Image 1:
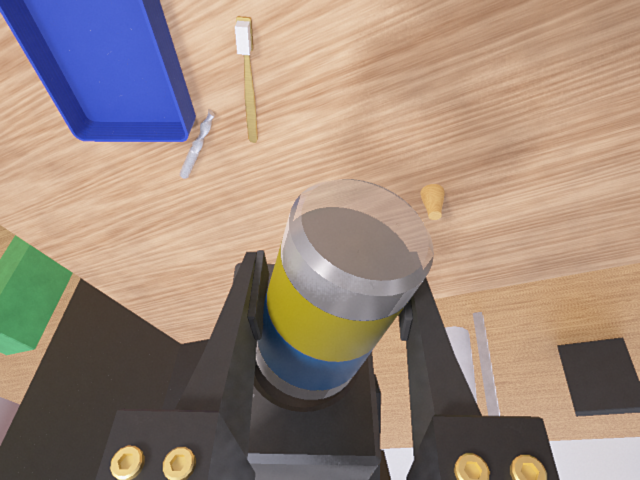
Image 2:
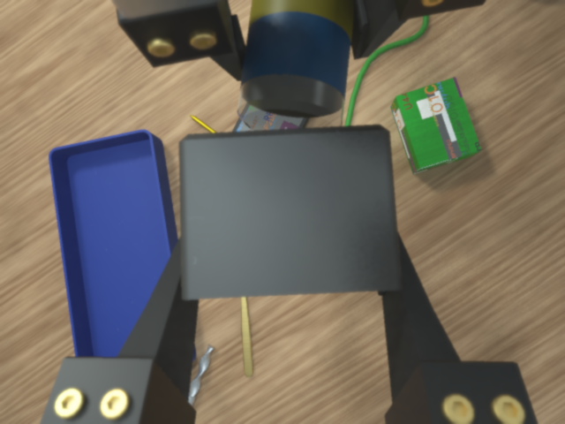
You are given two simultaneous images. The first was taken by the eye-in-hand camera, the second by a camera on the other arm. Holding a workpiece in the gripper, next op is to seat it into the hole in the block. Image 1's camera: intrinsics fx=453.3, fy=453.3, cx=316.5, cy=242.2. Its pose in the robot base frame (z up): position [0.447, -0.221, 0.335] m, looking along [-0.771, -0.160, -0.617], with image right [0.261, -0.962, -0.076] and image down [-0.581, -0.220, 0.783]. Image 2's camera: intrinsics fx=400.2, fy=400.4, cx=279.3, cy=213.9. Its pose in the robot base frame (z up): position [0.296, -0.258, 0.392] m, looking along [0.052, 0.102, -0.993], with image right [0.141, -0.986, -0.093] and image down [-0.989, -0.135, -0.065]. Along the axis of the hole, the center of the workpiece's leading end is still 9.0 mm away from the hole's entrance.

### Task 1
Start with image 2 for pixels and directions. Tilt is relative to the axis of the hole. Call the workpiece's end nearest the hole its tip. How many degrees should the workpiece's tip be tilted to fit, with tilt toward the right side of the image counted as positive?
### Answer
9°
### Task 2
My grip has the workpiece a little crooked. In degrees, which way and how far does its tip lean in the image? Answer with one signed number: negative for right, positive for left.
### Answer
9°
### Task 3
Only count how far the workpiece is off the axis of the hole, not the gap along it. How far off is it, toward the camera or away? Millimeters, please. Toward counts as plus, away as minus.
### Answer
+3.3 mm
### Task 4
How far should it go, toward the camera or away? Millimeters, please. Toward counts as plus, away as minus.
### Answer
-3.3 mm
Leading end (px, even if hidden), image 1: [305, 350]
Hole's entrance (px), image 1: [303, 353]
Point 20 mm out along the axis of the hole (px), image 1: [307, 320]
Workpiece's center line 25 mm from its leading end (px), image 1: [327, 304]
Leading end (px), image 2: [288, 126]
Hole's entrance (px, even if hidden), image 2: [289, 159]
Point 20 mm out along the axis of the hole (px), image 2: [286, 94]
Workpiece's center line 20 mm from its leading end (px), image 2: [296, 60]
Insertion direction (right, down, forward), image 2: [0.05, 0.99, -0.10]
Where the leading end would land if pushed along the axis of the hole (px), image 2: [290, 157]
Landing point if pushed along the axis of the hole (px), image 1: [303, 363]
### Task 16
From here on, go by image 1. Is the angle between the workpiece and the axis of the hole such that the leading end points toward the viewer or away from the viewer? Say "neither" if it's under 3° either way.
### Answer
neither
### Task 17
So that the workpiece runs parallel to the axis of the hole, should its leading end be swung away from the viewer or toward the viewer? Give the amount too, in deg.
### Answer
1° away
